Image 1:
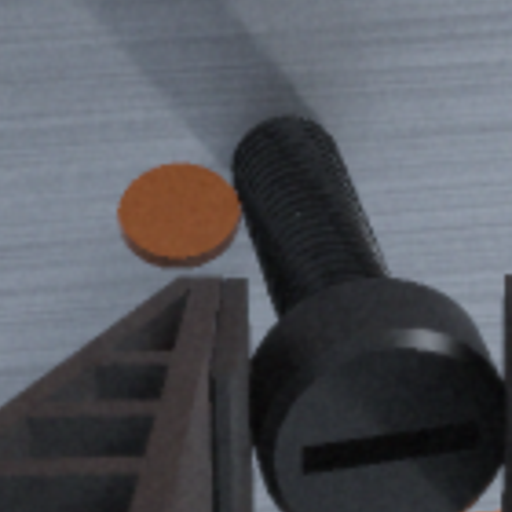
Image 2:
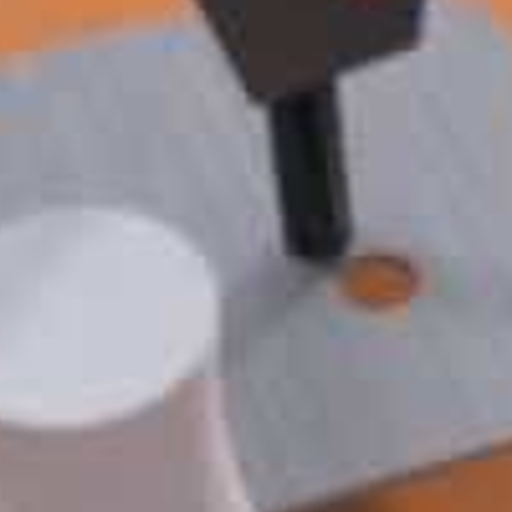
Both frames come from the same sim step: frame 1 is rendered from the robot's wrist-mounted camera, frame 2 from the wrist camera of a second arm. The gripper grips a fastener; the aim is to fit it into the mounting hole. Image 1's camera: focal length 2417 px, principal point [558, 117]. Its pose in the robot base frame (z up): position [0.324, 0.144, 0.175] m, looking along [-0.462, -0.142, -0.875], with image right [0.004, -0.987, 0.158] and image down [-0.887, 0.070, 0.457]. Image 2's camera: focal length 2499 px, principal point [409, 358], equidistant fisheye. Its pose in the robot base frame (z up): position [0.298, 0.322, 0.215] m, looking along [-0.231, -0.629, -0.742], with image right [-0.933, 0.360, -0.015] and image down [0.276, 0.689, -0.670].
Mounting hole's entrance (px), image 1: [179, 216]
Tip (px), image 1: [284, 162]
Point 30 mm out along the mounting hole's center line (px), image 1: [189, 457]
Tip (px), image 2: [318, 241]
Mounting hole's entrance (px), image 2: [378, 281]
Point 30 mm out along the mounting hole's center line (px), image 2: [371, 72]
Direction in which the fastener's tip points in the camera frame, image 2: [0.07, 0.74, 0.67]
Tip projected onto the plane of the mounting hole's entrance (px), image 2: [318, 244]
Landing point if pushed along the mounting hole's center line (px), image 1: [283, 158]

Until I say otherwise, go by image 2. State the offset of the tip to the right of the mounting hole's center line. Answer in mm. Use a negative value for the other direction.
-6.3

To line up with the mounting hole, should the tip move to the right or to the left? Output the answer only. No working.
Right

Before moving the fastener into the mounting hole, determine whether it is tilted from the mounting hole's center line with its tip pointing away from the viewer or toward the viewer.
Toward

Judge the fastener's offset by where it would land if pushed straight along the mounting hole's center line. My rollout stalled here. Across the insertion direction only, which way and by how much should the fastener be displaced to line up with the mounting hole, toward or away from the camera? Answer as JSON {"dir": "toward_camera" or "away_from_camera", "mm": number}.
{"dir": "toward_camera", "mm": 6.0}

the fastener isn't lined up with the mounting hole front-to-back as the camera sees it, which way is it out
back, away from the camera

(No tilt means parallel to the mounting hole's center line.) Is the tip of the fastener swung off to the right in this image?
Yes.

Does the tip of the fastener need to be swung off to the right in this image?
No.

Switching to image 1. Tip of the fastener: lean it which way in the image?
Right

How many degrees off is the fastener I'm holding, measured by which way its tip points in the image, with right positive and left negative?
-6°

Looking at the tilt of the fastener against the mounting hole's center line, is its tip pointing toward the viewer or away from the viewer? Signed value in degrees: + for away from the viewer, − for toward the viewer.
+1
